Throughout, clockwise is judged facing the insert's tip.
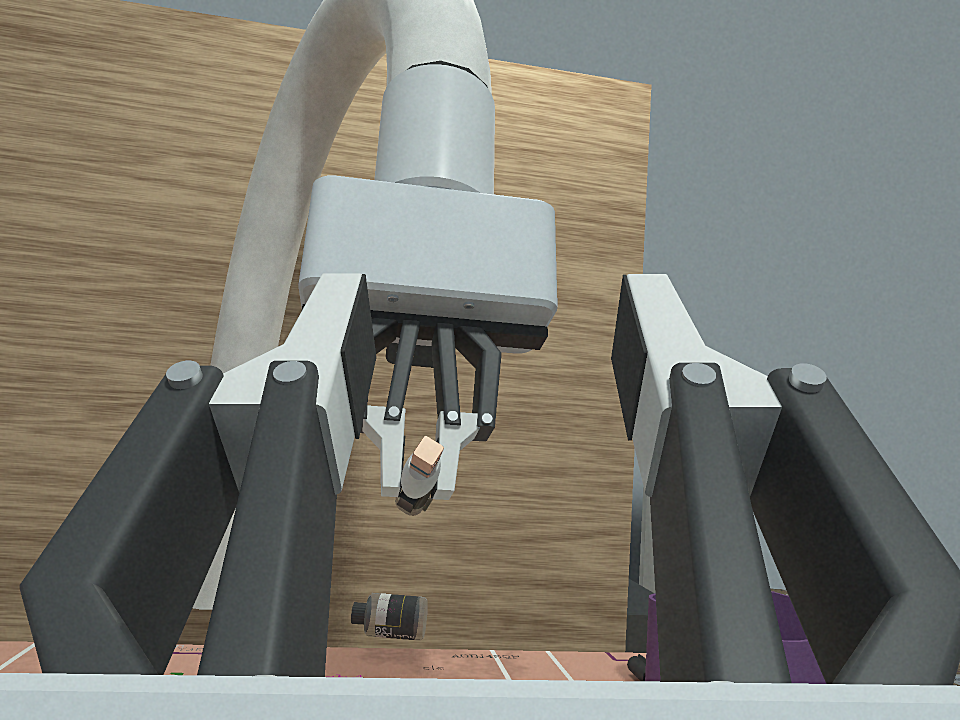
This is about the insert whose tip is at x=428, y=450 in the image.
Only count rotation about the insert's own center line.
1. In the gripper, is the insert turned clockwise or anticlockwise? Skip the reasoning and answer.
Clockwise
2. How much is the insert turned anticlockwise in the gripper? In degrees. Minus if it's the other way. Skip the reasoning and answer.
-29
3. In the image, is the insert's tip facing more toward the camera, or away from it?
Toward
